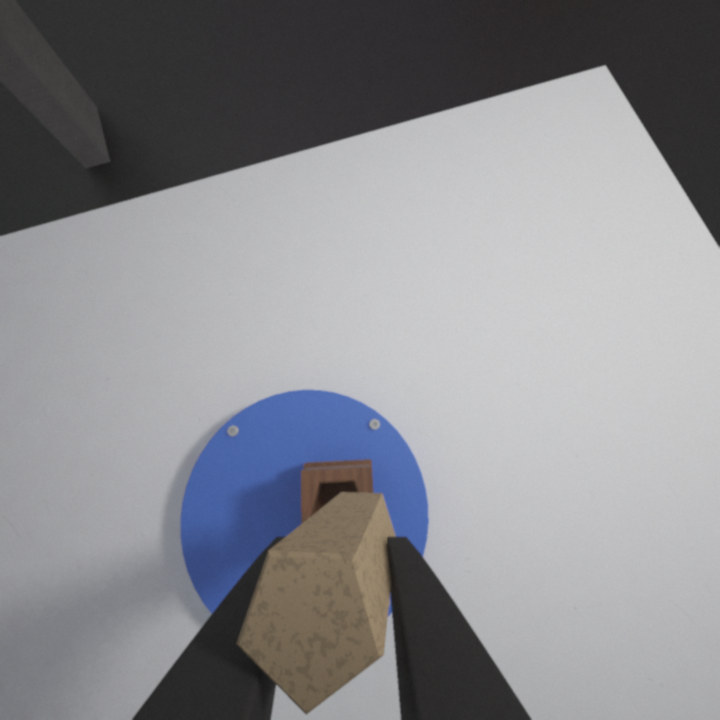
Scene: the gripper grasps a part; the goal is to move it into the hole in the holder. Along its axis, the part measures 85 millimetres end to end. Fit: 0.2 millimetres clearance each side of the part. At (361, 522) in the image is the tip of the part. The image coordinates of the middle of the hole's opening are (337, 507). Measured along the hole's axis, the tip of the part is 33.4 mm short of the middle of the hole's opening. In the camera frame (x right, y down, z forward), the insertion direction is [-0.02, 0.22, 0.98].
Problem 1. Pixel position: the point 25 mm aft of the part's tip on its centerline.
(353, 538)
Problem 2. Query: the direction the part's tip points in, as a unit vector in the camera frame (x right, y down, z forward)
[0.12, 0.22, 0.97]
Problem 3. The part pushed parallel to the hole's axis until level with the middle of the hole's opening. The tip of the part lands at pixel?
(360, 507)
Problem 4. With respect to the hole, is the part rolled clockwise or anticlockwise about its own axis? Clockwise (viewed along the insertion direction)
Clockwise
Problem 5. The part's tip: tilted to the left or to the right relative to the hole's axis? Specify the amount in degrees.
8 degrees right
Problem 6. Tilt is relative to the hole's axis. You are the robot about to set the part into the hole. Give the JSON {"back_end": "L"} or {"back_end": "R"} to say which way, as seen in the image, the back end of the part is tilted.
{"back_end": "L"}
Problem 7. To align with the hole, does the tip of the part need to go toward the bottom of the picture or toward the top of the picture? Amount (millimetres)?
0.1 mm up
